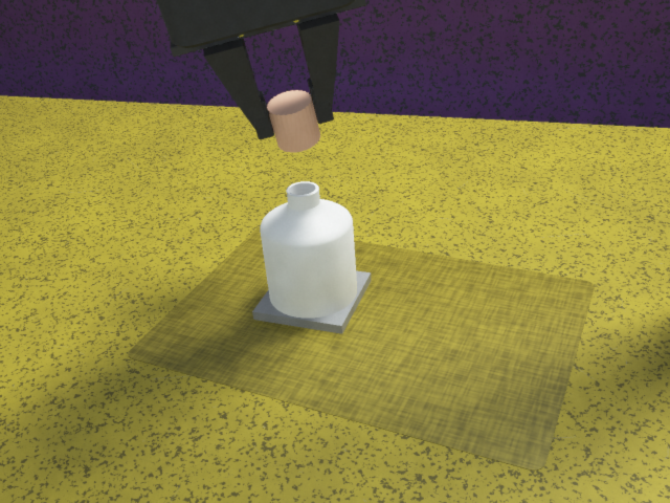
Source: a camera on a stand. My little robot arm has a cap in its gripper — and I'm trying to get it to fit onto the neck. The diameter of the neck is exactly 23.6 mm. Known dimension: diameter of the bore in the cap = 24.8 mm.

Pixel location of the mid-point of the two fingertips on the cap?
[295, 125]
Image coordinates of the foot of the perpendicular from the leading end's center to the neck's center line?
[297, 137]
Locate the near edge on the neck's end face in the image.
[303, 195]
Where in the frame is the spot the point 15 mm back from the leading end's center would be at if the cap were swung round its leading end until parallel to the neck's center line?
[297, 118]
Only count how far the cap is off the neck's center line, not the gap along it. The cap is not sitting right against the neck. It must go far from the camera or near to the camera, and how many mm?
Far from the camera, by 4.6 mm.
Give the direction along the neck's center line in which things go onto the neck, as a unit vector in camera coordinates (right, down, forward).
[0.07, 0.85, 0.52]
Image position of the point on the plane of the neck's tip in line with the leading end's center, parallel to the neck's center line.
[304, 191]
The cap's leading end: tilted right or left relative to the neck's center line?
right
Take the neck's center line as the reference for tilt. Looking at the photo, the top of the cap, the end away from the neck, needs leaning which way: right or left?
right
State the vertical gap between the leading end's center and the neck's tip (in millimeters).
40.0
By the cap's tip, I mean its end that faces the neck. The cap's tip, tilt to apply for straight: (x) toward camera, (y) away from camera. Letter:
x
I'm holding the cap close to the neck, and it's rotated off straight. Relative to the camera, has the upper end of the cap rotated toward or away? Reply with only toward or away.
toward
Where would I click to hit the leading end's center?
[299, 139]
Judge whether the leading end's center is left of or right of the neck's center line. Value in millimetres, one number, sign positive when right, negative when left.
1.2
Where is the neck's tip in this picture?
[302, 188]
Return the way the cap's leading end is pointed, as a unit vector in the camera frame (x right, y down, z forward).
[0.19, 0.73, 0.66]
